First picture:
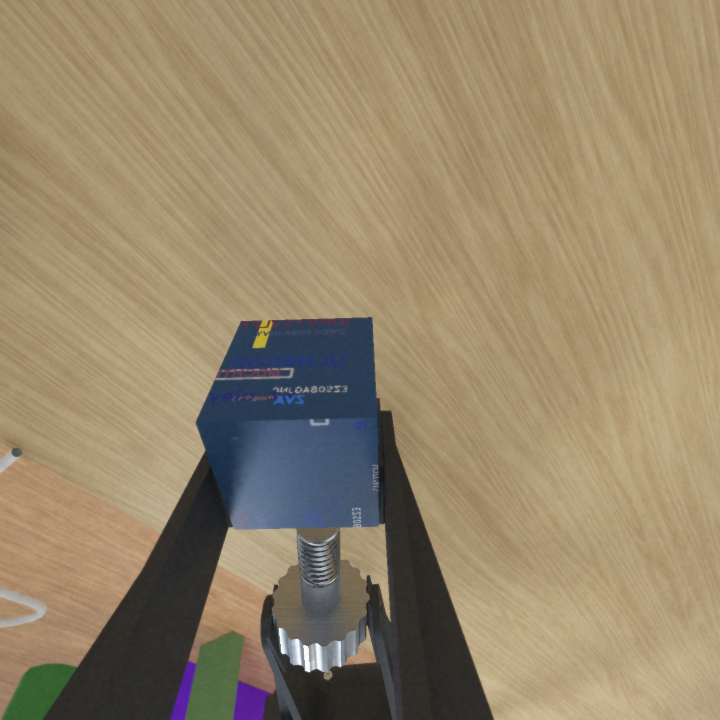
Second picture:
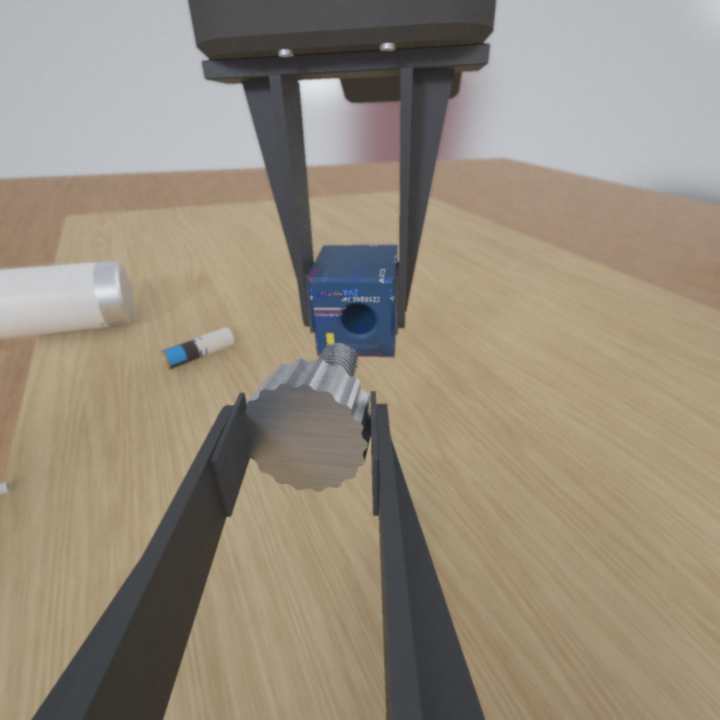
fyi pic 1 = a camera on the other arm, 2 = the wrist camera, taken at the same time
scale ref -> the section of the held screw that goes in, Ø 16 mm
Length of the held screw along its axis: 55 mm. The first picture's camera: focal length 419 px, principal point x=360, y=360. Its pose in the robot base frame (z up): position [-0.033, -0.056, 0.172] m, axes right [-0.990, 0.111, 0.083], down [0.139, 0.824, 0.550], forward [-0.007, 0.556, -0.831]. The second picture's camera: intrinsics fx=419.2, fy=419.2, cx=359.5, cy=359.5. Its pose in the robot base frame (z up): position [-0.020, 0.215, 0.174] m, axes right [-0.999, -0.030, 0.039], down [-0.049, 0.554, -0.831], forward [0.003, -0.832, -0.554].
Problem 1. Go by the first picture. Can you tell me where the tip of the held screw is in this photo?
x=317, y=525
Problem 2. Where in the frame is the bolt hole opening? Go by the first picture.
x=321, y=469
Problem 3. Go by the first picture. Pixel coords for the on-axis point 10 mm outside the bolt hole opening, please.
x=324, y=490
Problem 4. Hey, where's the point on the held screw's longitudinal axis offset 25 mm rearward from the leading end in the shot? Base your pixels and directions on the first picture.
x=320, y=572
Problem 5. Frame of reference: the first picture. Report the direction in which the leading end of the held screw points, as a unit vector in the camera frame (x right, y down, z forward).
[0.01, -0.90, -0.44]
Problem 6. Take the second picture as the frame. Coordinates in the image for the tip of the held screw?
x=339, y=359
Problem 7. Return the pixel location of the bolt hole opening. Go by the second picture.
x=358, y=321
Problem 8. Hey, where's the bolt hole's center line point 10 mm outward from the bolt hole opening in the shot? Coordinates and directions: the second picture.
x=355, y=332
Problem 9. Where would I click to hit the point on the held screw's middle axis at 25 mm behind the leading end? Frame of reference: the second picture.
x=325, y=390
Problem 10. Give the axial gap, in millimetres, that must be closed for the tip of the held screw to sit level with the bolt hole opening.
30.4 mm
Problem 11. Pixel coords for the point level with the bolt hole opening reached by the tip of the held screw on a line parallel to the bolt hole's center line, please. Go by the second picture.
x=349, y=322
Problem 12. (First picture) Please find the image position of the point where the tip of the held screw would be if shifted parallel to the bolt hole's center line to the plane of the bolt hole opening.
x=309, y=468
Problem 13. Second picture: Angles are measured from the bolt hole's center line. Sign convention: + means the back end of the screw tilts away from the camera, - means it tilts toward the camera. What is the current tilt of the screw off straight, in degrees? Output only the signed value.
-9
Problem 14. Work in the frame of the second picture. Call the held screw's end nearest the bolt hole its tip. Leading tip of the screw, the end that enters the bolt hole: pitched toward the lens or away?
Away
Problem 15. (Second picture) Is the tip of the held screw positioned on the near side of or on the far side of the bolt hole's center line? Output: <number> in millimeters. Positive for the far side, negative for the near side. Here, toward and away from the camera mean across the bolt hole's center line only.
1.7
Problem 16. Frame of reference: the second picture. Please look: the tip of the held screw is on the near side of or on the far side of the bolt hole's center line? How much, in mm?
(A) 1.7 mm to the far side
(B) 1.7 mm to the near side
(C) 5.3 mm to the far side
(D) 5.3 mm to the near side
A
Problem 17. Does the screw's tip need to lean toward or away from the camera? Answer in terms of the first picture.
It needs to lean toward the camera.
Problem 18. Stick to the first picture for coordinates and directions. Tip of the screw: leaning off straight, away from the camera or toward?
Away
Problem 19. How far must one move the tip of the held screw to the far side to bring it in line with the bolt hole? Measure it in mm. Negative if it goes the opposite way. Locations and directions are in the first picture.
-1.4
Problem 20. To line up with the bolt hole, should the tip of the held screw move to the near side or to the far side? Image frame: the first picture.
near side
